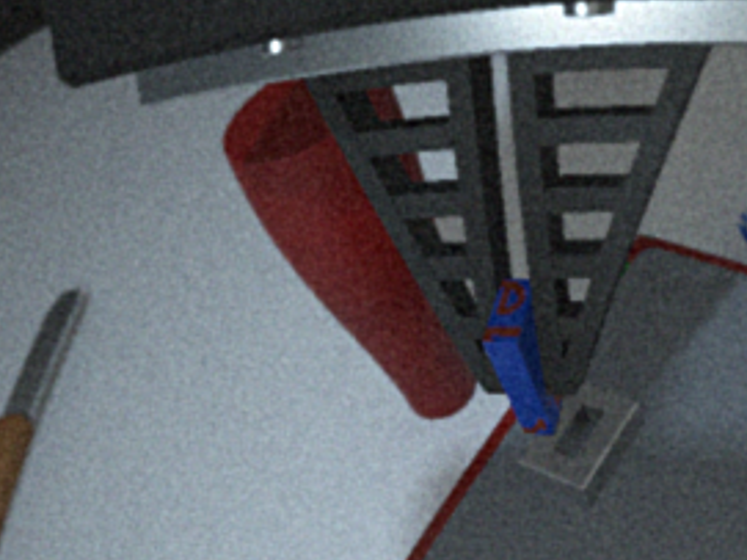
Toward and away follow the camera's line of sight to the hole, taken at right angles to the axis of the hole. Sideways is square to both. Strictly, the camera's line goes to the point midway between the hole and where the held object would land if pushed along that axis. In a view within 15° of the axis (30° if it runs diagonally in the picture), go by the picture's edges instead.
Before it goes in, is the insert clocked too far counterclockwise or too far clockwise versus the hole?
counterclockwise
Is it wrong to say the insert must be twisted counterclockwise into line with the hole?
Yes
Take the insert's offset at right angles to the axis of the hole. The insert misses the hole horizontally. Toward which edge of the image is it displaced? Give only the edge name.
left
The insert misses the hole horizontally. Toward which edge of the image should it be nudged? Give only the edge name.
right
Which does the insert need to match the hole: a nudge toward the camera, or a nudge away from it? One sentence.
It needs a nudge away from the camera.
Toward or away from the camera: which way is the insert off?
Toward the camera
